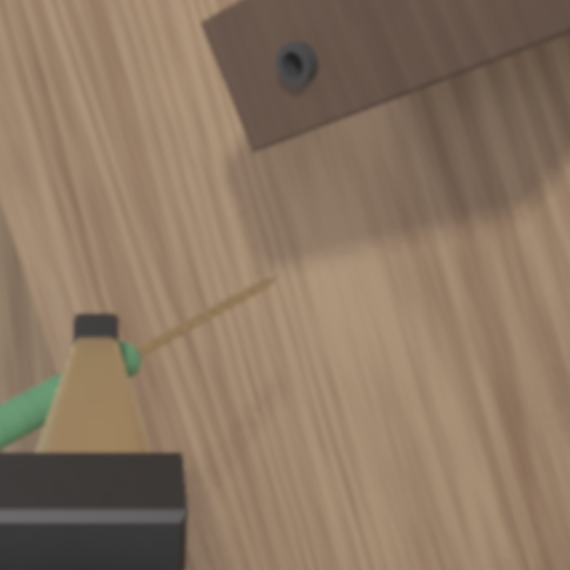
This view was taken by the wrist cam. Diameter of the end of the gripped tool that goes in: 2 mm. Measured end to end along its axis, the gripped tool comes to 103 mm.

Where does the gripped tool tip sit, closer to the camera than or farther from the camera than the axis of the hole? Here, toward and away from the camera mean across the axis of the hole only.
Farther
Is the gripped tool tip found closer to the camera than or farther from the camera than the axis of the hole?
Farther
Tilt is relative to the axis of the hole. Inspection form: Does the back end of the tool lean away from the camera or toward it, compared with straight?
The back end leans 2° toward the camera.
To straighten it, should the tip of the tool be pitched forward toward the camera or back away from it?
The tip should be pitched forward toward the camera.
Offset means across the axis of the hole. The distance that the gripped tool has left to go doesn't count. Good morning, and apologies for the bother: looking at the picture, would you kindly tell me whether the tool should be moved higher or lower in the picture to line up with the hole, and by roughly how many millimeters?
Higher, by 35 mm
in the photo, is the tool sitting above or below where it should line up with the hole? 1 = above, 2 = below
2
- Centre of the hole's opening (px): (292, 65)
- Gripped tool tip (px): (276, 277)
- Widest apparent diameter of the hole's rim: 27 px
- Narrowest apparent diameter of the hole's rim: 20 px
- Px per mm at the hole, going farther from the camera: 4.2
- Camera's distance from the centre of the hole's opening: 18.9 cm
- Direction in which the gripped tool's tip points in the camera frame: [0.74, -0.27, 0.62]
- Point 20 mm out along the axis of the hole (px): (216, 91)
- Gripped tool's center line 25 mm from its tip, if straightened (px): (186, 325)
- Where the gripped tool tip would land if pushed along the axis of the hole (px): (280, 275)
